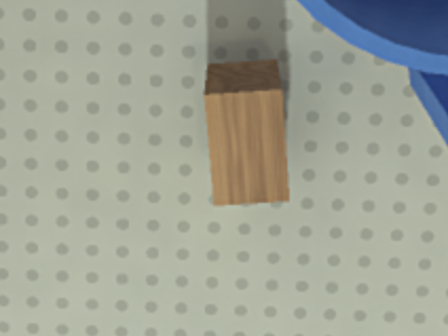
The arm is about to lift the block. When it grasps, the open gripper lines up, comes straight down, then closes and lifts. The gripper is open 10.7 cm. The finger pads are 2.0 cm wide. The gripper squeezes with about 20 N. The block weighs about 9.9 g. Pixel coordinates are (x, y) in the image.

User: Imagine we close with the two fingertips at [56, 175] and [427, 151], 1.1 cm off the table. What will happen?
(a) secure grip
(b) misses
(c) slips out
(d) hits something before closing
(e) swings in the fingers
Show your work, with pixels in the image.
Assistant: Way in: clear.
The fingers overlap it by 1.4 cm from their tips.
Width at the pads: 2.0 cm
Once gripped, the pads press on it head-on.
Weight: about 9.9 g
Center of mass: [246, 129], 1.1 cm horizontally from the middle of where it's gripped
The pads can hold that.
Answer: a
